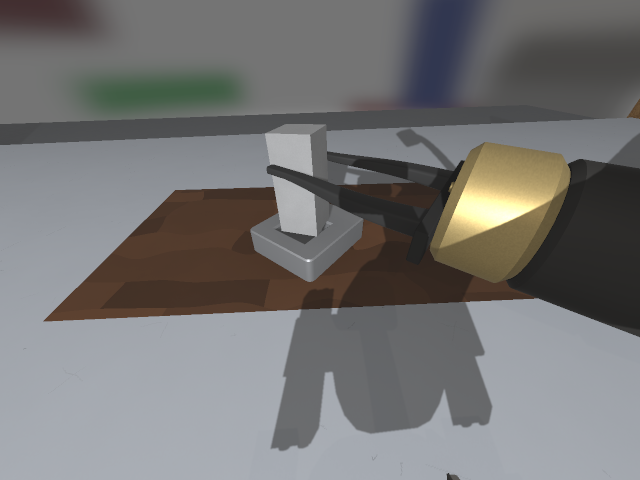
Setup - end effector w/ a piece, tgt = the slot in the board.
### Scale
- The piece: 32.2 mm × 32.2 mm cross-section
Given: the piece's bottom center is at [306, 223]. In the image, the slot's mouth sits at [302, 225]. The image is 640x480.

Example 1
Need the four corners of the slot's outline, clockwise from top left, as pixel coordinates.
[274, 227], [301, 211], [330, 223], [304, 242]
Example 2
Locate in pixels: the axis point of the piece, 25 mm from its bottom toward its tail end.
[303, 198]
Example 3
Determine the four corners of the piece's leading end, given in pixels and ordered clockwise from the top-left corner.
[296, 213], [329, 217], [317, 236], [281, 231]
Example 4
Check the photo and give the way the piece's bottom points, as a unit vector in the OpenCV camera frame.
[0.05, 0.81, 0.58]
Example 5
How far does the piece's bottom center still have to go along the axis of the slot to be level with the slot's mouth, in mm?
1.0 mm
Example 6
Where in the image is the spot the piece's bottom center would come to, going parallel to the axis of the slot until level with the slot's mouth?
[306, 224]
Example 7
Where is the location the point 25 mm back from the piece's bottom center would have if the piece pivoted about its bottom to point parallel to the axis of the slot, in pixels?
[304, 198]
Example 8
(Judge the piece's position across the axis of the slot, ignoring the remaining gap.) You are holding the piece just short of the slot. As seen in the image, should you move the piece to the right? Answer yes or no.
No
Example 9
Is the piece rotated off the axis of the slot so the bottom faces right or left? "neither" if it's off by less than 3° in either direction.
neither
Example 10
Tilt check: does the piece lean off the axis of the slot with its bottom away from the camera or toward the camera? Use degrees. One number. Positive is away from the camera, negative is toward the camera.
-2
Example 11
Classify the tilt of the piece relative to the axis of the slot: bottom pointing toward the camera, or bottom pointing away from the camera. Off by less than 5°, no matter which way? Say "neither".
neither
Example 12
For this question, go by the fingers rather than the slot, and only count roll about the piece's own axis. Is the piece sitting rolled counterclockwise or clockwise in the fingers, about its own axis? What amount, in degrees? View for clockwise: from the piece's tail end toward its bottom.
16° counterclockwise
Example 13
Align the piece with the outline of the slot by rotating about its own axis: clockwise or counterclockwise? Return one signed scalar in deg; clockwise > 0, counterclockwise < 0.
+19
